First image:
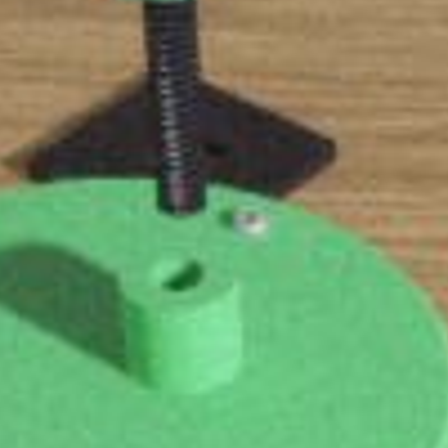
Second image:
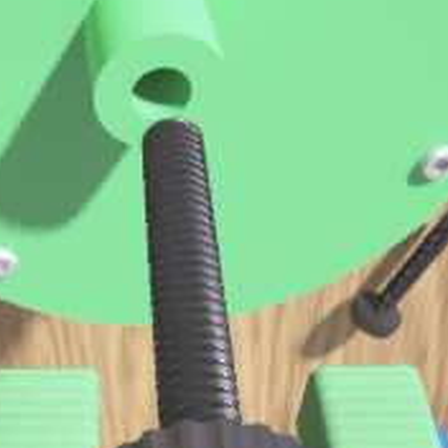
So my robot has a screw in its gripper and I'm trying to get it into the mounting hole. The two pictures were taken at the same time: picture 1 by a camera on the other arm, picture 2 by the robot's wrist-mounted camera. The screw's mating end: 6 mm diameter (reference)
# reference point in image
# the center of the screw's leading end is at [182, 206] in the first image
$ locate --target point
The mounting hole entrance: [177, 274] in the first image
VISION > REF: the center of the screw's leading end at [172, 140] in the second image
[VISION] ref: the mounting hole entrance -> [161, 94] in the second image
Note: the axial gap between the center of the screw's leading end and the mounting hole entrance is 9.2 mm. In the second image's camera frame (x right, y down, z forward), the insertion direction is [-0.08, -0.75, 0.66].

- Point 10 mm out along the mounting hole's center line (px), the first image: [171, 200]
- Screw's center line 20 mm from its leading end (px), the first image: [171, 37]
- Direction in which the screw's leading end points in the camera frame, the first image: [-0.03, 0.72, 0.69]
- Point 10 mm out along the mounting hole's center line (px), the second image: [175, 155]
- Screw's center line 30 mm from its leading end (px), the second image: [197, 398]
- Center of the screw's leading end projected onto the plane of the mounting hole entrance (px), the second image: [159, 84]
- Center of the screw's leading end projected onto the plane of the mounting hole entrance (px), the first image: [188, 273]

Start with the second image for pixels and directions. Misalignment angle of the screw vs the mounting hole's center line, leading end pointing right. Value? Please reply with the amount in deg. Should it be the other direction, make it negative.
4.6
